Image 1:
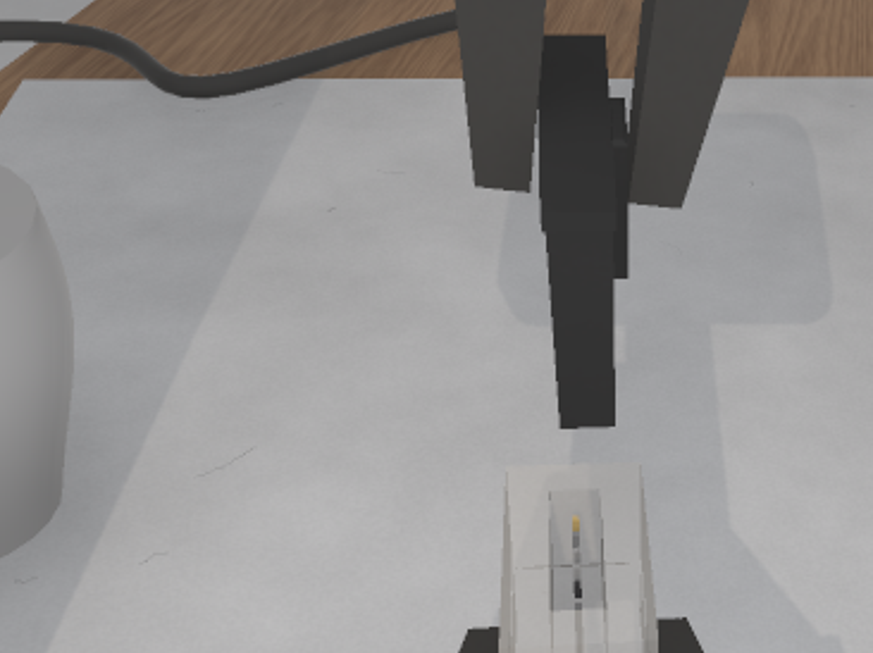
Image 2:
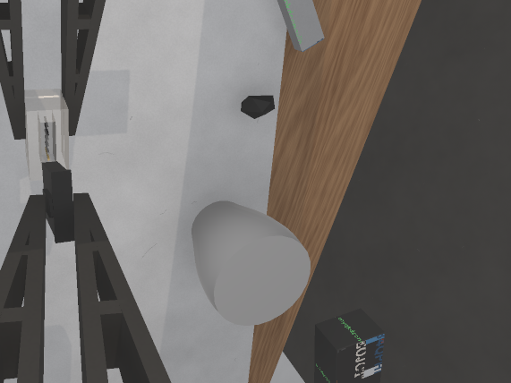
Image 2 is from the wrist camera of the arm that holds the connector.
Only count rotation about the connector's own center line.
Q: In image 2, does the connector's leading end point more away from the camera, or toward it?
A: Away

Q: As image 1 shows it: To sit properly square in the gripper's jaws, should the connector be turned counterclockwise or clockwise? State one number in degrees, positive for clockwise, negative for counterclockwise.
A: 3

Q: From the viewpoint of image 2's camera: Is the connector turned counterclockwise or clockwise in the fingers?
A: Counterclockwise
